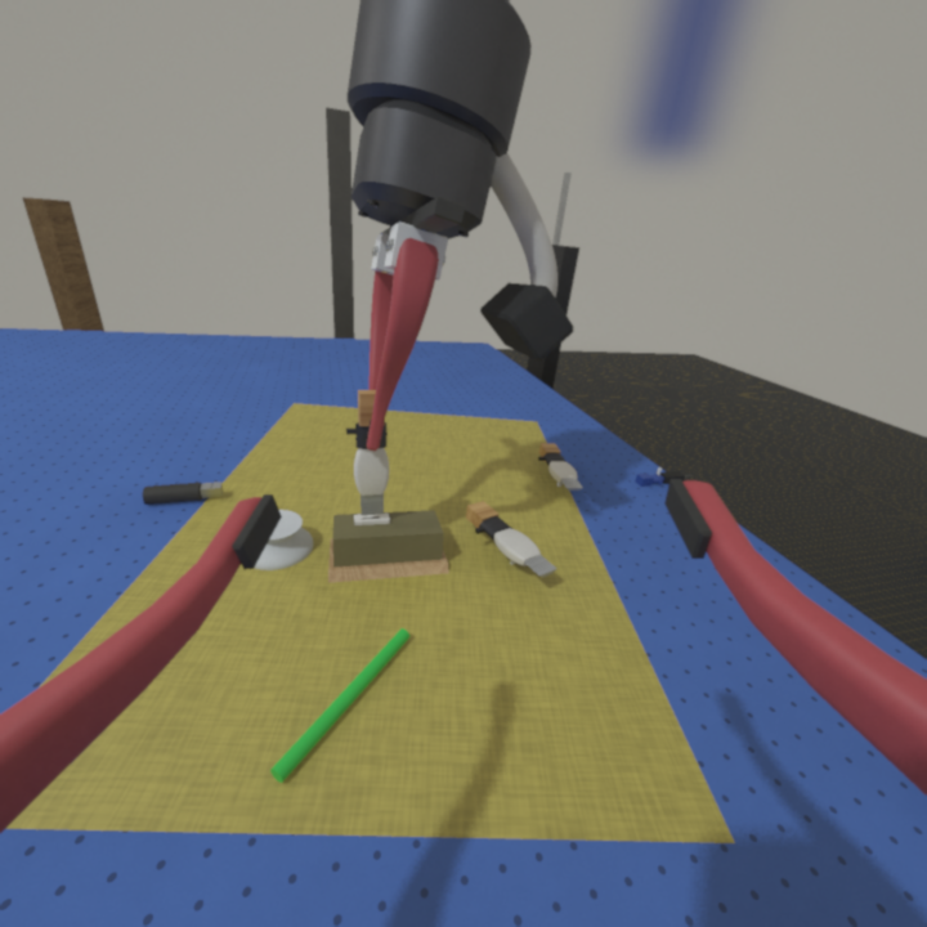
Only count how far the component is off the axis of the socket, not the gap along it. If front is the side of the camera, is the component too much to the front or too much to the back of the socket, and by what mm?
Too much to the front, 2.7 mm.
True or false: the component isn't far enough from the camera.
True
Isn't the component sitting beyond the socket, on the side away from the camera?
No
